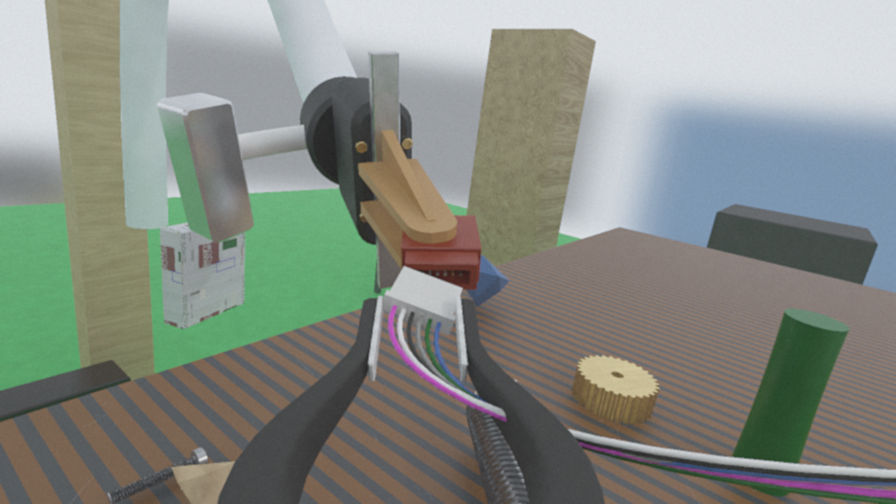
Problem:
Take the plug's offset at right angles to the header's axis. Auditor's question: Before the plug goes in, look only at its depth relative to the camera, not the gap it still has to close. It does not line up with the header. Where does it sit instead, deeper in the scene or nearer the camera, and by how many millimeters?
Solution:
Nearer the camera, 6.3 mm

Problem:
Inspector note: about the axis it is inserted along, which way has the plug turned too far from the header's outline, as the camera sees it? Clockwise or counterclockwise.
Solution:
clockwise

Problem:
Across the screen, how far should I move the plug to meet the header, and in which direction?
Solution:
3.2 mm to the right

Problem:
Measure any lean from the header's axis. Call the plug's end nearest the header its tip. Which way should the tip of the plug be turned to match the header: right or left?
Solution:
Left

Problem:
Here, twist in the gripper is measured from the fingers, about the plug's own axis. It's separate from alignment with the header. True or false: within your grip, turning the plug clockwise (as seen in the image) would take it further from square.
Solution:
True

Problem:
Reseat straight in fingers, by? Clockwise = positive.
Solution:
-14°

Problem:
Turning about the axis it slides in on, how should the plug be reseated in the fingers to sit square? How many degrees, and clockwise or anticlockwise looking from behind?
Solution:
14 degrees anticlockwise
